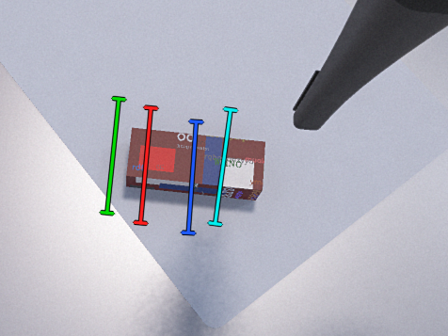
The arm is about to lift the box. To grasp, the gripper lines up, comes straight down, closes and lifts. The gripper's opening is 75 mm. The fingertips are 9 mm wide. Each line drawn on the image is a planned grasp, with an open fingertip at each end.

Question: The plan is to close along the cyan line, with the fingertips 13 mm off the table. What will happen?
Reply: It's held firmly, and lifts cleanly.
